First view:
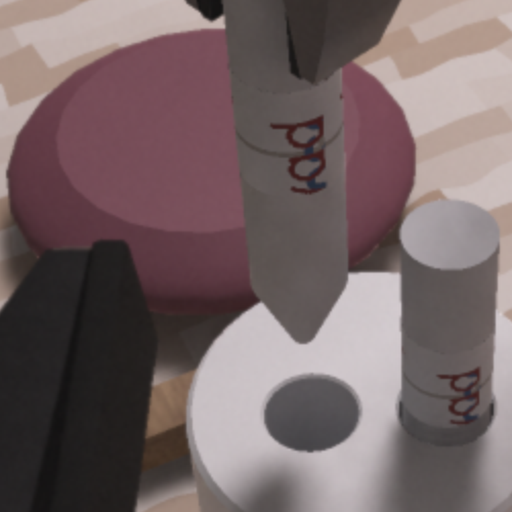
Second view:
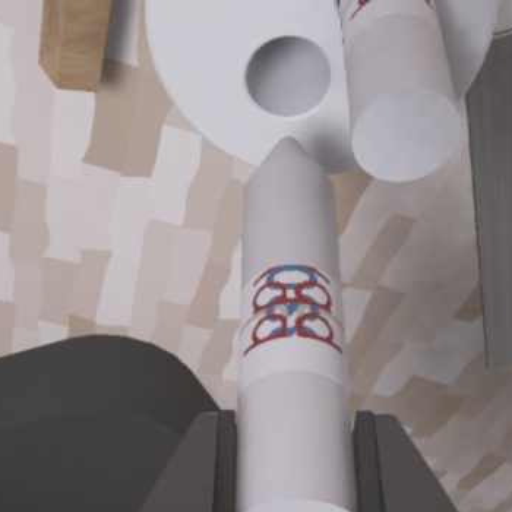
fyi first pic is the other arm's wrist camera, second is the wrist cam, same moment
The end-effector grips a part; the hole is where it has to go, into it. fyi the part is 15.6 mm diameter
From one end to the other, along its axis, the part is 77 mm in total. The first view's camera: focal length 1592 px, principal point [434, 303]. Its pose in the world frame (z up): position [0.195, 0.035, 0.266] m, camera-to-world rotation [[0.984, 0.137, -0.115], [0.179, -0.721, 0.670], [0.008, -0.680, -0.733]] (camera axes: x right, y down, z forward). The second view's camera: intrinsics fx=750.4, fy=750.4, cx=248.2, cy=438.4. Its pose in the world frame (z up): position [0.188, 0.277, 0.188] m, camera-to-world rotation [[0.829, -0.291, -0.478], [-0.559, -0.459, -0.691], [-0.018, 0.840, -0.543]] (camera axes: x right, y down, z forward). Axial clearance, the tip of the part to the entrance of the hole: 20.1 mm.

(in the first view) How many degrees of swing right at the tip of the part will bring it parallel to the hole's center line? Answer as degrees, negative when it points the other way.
0

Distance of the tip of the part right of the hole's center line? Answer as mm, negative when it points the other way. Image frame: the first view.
-0.3
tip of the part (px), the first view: [303, 335]
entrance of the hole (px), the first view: [311, 412]
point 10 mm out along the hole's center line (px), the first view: [308, 375]
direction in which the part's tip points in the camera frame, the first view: [-0.01, 0.68, 0.73]
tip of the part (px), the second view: [287, 145]
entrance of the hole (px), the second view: [288, 80]
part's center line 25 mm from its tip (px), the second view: [289, 241]
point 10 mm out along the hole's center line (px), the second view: [288, 111]
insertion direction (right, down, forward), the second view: [0.02, -0.84, 0.54]
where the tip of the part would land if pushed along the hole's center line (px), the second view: [286, 81]
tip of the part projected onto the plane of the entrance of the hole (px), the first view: [309, 412]
